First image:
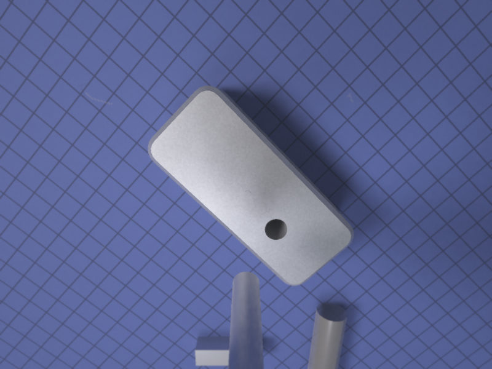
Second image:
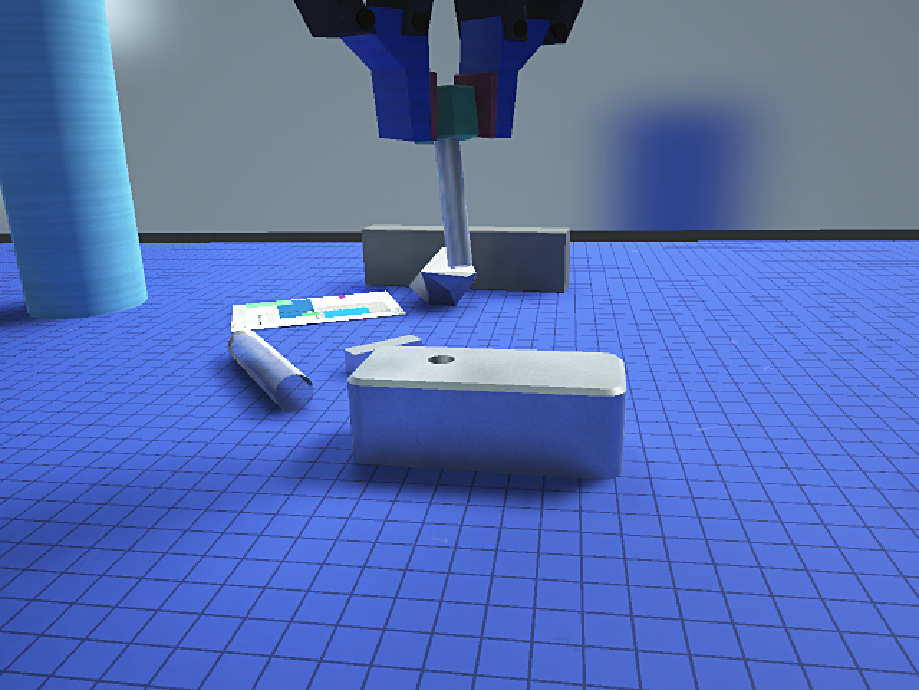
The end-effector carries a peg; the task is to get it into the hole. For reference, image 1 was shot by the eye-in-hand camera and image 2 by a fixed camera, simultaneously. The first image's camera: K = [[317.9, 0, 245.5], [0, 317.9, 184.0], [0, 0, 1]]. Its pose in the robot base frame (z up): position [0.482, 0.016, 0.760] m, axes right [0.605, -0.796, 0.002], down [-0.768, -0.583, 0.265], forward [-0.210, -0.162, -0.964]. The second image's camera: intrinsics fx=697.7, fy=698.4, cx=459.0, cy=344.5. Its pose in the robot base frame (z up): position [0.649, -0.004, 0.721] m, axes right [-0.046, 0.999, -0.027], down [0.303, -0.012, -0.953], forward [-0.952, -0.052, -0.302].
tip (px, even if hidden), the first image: (246, 280)
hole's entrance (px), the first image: (276, 229)
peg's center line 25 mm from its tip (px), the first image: (246, 359)
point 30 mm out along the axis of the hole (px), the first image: (286, 274)
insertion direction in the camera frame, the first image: [0.00, -0.26, 0.96]
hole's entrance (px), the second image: (441, 359)
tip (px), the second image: (460, 267)
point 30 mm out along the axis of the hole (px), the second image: (437, 259)
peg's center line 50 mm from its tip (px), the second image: (441, 94)
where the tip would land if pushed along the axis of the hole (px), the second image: (462, 348)
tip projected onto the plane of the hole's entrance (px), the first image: (245, 241)
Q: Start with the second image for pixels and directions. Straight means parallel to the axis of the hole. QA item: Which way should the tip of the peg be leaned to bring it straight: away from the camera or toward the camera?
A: The tip should be leaned 7° away from the camera.
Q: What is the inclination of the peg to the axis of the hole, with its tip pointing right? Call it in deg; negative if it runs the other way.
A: 5
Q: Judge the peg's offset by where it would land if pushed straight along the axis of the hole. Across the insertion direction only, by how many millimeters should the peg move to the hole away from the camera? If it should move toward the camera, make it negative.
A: -10 mm
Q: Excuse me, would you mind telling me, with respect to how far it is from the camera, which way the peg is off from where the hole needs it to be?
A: Too far from the camera
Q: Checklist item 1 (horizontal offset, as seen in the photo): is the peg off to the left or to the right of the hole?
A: Right
